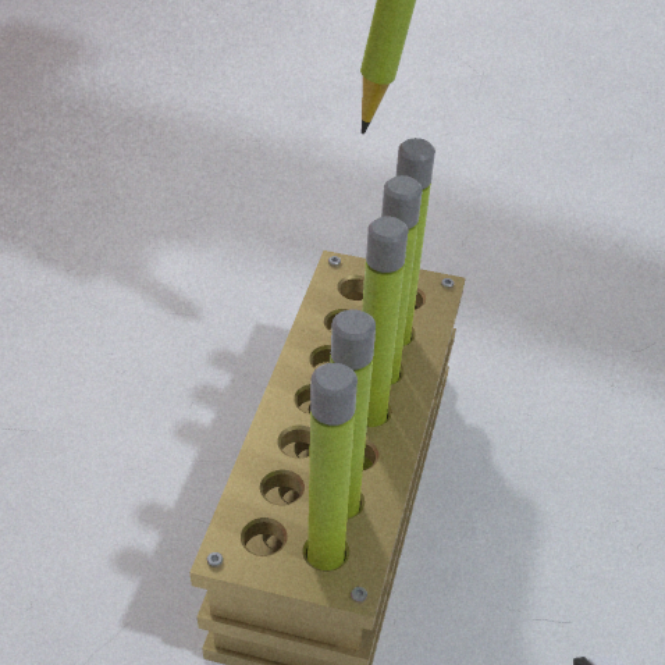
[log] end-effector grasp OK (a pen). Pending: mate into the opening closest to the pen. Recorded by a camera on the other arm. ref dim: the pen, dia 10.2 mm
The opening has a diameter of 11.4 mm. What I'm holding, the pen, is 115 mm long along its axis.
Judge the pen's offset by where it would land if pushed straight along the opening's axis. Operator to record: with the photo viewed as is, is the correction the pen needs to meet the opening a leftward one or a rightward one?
Rightward
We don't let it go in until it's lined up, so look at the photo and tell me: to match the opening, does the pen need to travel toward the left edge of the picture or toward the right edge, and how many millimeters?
Toward the right edge, 1.0 mm
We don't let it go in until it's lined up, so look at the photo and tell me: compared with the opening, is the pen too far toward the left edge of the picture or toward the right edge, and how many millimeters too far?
Toward the left edge, 1.0 mm
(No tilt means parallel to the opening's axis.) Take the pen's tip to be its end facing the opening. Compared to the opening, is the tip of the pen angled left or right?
Left.
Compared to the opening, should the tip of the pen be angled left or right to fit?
Right.
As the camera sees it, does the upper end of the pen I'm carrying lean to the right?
Yes
